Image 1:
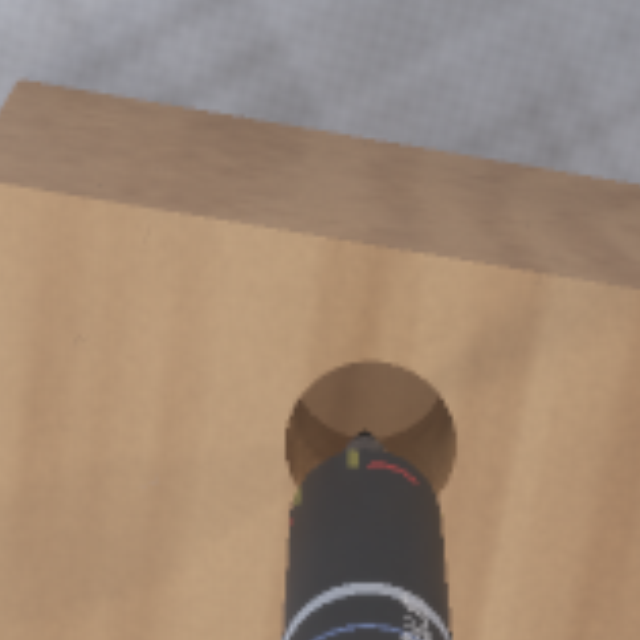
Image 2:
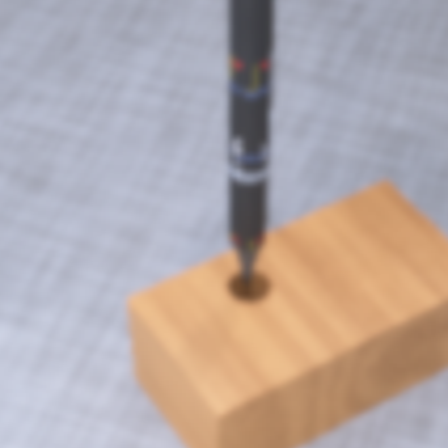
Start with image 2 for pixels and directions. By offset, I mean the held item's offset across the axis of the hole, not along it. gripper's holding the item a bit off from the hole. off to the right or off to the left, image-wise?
to the left

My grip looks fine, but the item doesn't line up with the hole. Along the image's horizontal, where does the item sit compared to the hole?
To the left of it.

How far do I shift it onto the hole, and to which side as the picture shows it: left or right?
0.8 mm to the right
